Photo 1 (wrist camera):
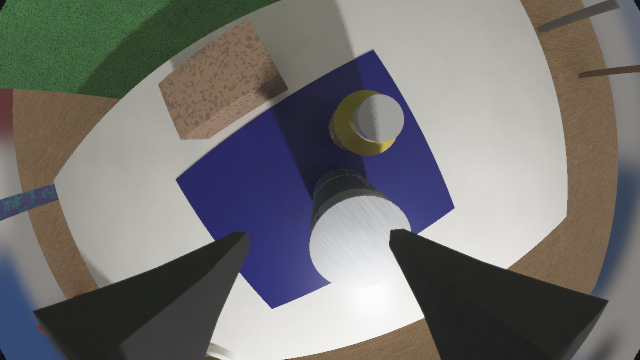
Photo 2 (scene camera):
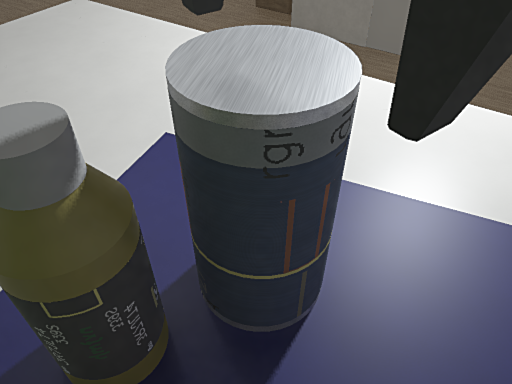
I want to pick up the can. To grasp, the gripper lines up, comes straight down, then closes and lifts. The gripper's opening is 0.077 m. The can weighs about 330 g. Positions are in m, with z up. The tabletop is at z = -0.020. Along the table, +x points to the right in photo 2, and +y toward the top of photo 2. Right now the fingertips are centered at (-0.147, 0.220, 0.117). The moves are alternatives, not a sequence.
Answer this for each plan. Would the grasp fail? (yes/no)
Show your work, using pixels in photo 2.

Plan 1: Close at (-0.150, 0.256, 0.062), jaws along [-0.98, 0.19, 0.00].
Open fingertips: (178, 133) and (359, 154)
Their height above the table: 0.082 m
Way in: clear.
The fingers overlap it by 0.040 m from their tips.
Width at the pads: 0.065 m
Once gripped, the pads press on it head-on.
Weight: about 330 g
Center of mass: (261, 193), 0.008 m horizontally from the middle of where it's gripped
The pads can hold that.
Answer: no

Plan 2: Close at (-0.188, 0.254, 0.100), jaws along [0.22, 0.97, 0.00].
Open fingertips: (109, 118) and (197, 20)
Their height above the table: 0.120 m
Way in: clear.
The fingers overlap it by 0.002 m from their tips.
They only catch its edge, so the first finger pushes it aside.
Answer: yes

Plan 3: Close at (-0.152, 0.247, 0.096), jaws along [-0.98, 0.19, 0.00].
Open fingertips: (157, 70) and (377, 91)
Their height above the table: 0.116 m
Way in: clear.
The fingers overlap it by 0.006 m from their tips.
Width at the pads: 0.065 m
Once gripped, the pads press on it head-on.
Weight: about 330 g
Center of mass: (261, 193), 0.002 m horizontally from the middle of where it's gripped
The pads can hold that.
Answer: no

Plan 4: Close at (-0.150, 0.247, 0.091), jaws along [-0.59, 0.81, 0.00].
Open fingertips: (212, 54) and (346, 145)
Their height above the table: 0.111 m
Way in: clear.
The fingers overlap it by 0.011 m from their tips.
Width at the pads: 0.065 m
Once gripped, the pads press on it head-on.
Weight: about 330 g
Center of mass: (261, 193), 0.002 m horizontally from the middle of where it's gripped
The pads can hold that.
Answer: no

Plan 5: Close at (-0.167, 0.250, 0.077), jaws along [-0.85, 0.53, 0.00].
Open fingertips: (147, 94) and (312, 154)
Their height above the table: 0.097 m
Way in: a finger hits the can at (326, 85).
Answer: yes

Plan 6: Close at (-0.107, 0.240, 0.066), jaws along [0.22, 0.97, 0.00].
Open fingertips: (378, 234) and (380, 108)
Their height above the table: 0.086 m
Way in: clear.
Between the pads: nothing. They close 0.007 m to the side of it.
Answer: yes
